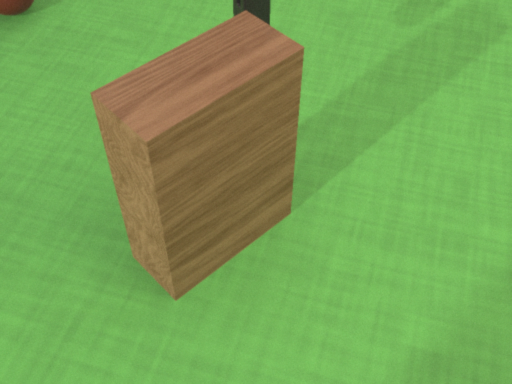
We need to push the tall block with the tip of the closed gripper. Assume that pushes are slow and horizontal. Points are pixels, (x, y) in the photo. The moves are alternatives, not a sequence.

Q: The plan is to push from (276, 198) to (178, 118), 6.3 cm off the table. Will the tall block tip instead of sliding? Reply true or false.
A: true

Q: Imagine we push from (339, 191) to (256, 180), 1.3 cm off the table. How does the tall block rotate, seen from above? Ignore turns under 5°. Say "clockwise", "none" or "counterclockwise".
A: counterclockwise

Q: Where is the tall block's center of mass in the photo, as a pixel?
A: (208, 164)
